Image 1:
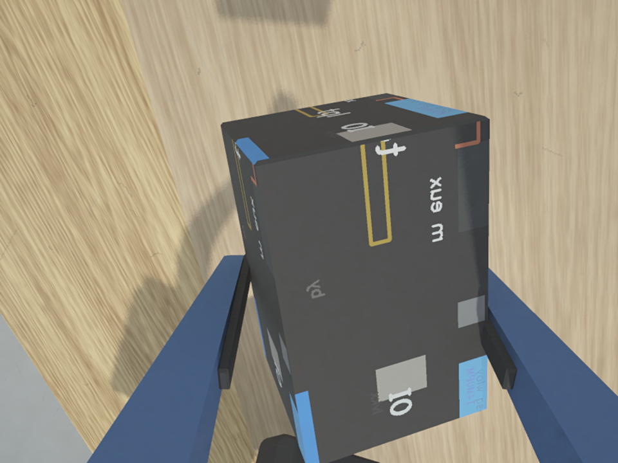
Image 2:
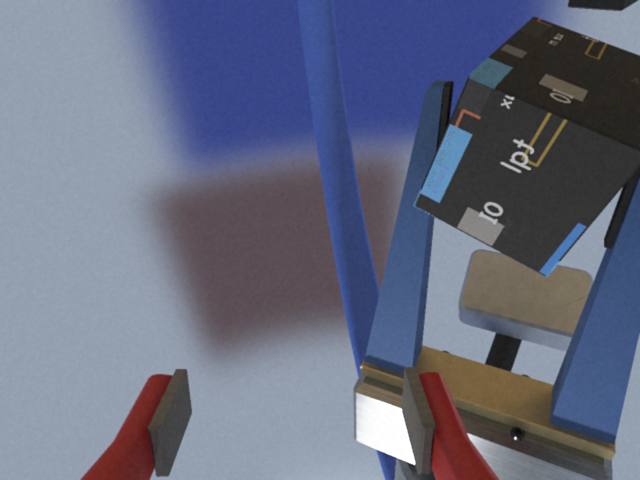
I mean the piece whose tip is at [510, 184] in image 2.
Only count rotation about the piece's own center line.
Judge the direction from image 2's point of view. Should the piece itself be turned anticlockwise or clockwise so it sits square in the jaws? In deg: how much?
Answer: Anticlockwise, 16.7 degrees
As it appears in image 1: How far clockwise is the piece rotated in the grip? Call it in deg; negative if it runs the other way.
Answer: -16.7
